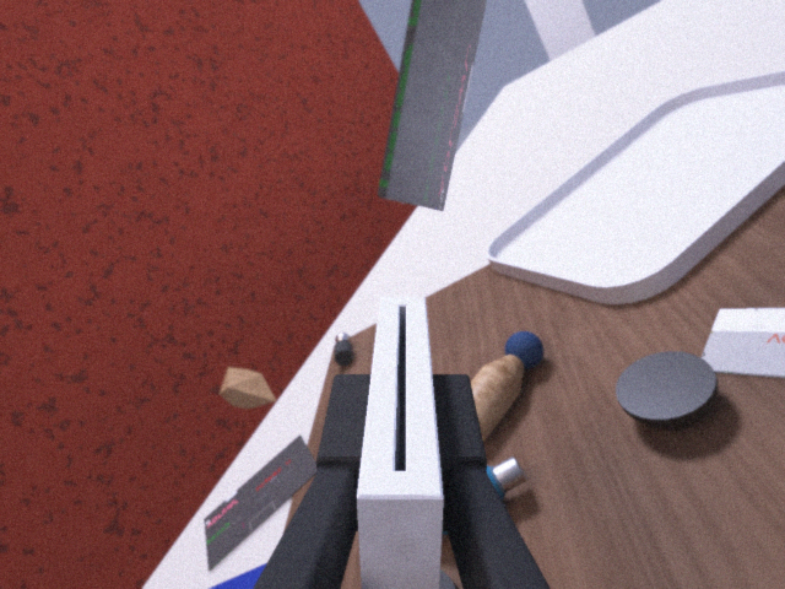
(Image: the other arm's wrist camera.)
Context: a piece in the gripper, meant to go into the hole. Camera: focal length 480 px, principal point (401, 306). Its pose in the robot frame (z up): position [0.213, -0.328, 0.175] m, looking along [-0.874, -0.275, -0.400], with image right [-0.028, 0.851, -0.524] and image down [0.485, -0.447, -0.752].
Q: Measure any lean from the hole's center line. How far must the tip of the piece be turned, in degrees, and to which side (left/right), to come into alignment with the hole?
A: 11 degrees, right

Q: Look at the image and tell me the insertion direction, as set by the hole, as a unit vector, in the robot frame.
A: [0.07, -0.52, -0.85]

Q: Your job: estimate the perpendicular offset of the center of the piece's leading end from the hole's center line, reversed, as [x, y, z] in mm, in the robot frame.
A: [-5.7, -3.0, 1.4]

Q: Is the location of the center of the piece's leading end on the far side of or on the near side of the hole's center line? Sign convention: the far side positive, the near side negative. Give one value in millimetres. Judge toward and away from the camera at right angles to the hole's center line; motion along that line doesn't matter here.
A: -5.7

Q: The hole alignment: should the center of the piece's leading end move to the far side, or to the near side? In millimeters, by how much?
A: 5.7 mm to the far side

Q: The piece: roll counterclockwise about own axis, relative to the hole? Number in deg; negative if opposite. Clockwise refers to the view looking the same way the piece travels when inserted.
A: -12

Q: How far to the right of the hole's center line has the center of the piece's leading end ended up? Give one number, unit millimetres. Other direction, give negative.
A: 3.2

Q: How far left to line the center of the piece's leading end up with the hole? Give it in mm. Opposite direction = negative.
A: 3.2

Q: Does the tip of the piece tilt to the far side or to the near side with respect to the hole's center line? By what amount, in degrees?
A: 13 degrees to the near side

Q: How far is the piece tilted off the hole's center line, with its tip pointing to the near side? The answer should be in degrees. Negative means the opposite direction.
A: 13

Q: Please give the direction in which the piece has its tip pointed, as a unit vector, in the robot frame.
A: [0.29, -0.65, -0.70]
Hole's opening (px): (401, 364)
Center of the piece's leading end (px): (422, 206)
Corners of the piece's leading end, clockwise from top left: (380, 197), (388, 199), (442, 211), (438, 210)
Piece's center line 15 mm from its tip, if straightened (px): (424, 99)
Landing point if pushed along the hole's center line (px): (418, 382)
